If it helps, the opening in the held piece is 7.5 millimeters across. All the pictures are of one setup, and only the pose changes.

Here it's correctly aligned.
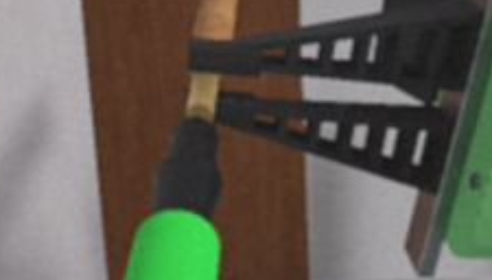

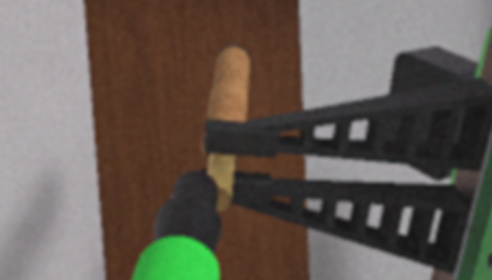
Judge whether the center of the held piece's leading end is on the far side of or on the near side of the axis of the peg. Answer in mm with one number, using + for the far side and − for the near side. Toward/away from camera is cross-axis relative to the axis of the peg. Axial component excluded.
-1.5
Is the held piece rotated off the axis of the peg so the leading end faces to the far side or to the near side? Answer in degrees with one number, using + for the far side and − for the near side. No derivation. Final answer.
+5
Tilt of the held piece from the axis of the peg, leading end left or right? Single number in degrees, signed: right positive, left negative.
+1
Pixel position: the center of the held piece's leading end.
(196, 191)

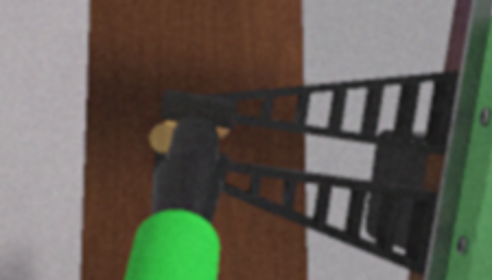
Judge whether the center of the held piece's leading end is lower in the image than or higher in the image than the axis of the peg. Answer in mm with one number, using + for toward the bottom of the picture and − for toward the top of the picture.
-0.4
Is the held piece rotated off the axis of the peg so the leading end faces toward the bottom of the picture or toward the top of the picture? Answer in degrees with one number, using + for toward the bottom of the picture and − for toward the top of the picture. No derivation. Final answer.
-24
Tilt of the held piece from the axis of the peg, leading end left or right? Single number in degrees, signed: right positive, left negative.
-2
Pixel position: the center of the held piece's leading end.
(195, 137)

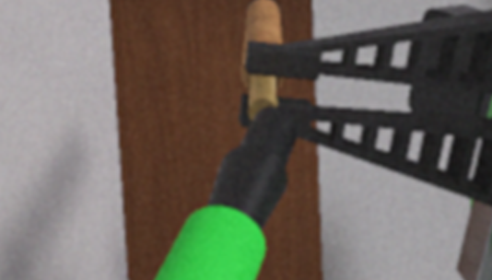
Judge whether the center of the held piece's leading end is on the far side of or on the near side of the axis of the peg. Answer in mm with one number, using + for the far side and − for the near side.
+0.3
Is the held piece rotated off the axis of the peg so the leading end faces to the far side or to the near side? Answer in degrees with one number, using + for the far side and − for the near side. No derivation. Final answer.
-9
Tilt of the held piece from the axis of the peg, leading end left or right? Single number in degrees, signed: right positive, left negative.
+13
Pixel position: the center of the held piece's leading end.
(276, 126)
